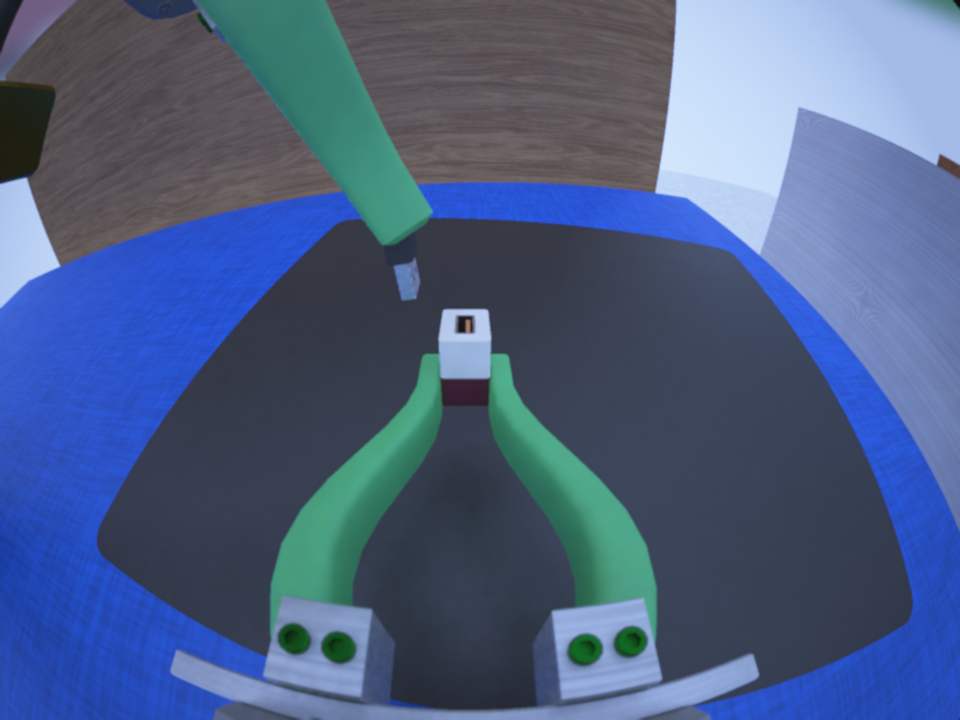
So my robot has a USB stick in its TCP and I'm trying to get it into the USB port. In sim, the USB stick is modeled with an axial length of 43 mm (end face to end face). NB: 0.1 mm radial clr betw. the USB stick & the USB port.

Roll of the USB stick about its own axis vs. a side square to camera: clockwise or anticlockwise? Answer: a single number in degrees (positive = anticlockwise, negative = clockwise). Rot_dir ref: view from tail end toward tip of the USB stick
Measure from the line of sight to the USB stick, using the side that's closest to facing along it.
-13
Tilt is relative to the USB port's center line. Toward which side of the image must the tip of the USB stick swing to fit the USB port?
Left
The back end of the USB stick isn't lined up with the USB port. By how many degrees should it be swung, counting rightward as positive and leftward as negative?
+8°
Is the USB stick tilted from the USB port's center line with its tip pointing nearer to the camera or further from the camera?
Further
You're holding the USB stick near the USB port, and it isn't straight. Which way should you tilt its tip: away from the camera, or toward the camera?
toward
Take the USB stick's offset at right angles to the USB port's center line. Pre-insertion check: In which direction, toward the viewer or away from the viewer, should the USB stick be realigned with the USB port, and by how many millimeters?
Toward the viewer, 4.2 mm
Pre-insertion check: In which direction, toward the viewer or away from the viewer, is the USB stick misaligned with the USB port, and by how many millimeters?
Away from the viewer, 4.2 mm
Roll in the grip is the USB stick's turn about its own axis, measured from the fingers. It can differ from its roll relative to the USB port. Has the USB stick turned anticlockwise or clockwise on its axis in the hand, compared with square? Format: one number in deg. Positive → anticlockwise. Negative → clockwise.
-22
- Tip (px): (411, 291)
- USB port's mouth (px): (465, 324)
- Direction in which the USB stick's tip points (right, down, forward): [0.13, 0.78, 0.61]
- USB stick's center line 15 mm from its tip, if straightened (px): (408, 245)
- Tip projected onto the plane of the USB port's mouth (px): (413, 320)
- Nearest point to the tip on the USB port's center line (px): (465, 293)
